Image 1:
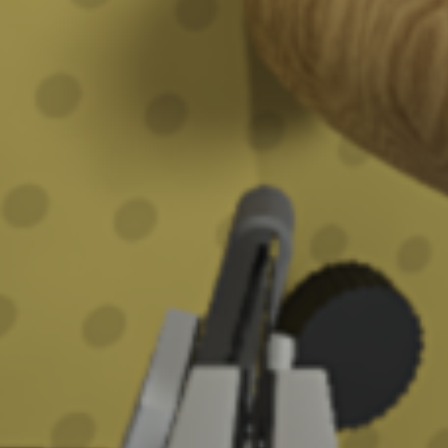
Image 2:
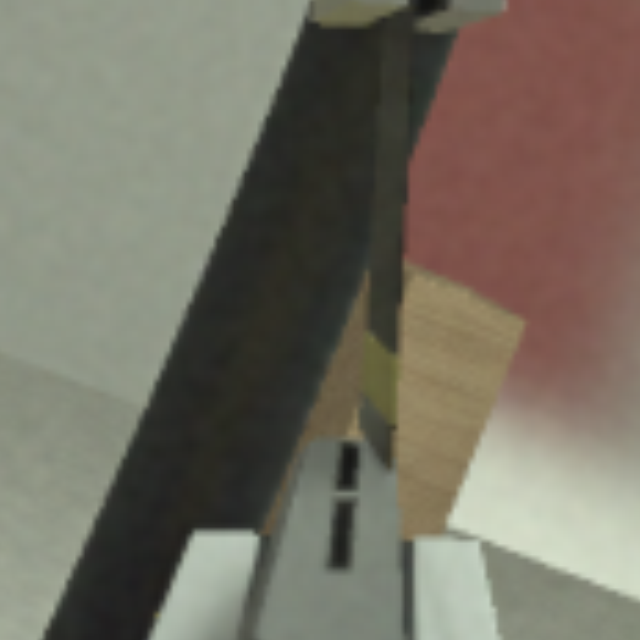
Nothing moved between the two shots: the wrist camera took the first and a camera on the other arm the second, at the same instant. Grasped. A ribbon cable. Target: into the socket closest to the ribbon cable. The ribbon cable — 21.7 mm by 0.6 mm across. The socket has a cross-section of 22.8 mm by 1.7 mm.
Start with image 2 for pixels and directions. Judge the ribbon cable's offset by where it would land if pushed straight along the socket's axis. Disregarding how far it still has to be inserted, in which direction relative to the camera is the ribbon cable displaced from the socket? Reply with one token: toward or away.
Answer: away
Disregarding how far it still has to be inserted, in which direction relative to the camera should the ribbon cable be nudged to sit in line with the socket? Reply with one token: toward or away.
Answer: toward
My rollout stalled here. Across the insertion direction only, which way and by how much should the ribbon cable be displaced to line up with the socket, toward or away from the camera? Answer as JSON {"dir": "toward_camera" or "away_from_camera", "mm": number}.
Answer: {"dir": "toward_camera", "mm": 3.9}
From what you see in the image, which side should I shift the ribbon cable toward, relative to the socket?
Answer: The left
